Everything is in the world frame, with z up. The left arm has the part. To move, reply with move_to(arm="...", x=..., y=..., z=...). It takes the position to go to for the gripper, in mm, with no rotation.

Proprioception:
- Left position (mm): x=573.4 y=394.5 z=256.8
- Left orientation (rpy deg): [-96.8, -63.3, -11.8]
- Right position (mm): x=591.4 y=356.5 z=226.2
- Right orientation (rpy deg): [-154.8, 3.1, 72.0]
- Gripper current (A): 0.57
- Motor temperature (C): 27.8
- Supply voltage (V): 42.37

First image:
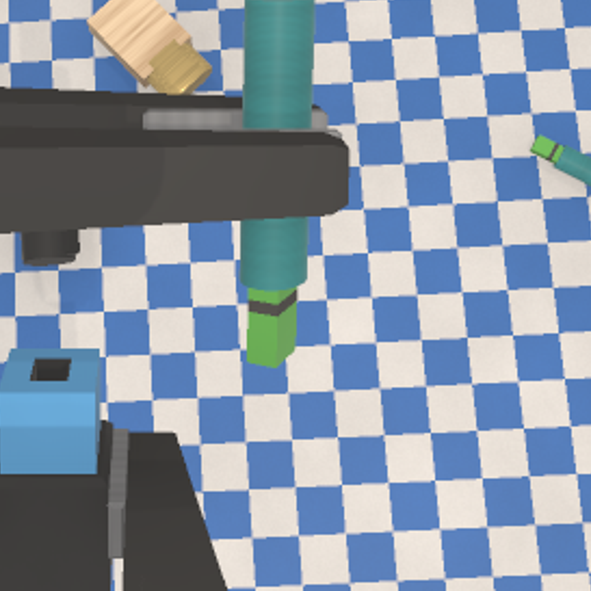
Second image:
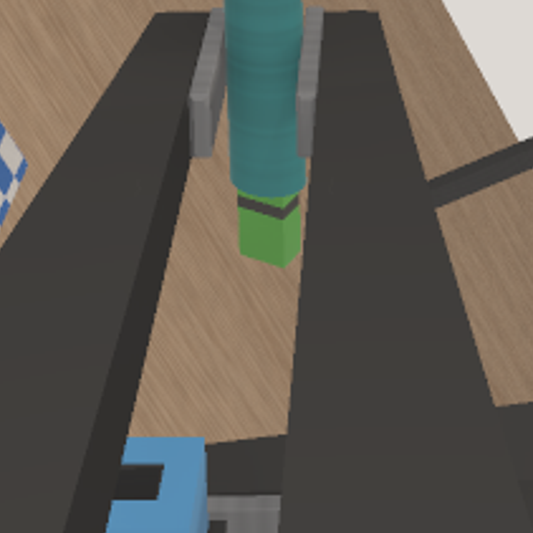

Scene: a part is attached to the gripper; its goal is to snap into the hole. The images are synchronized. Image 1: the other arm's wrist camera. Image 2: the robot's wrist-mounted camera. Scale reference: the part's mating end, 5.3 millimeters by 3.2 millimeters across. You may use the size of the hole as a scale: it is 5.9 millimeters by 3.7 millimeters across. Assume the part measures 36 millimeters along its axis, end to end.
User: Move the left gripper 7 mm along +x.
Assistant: move_to(arm="left", x=580.4, y=394.5, z=256.8)
